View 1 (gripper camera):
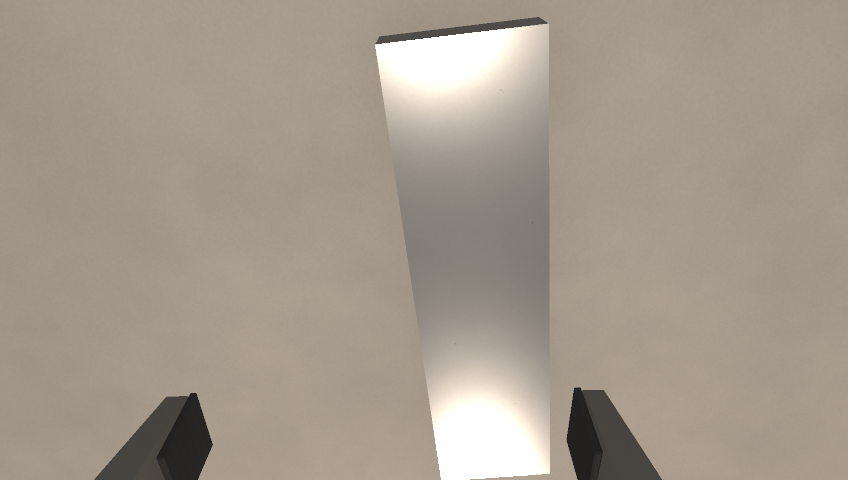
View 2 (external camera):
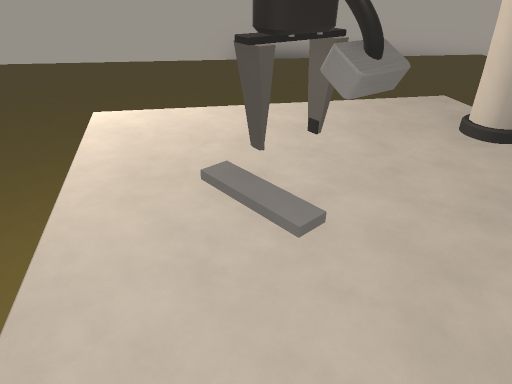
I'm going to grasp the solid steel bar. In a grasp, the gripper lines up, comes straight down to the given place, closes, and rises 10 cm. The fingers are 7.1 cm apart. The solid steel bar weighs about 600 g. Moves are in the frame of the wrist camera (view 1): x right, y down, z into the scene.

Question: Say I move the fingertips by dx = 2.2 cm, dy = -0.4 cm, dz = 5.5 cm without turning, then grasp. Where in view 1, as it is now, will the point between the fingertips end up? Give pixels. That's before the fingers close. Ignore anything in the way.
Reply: (473, 342)

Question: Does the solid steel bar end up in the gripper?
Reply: No

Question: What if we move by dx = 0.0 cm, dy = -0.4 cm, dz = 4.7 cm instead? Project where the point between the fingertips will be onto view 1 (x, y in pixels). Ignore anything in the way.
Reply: (398, 347)

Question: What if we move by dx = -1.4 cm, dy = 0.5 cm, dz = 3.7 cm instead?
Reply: (344, 388)
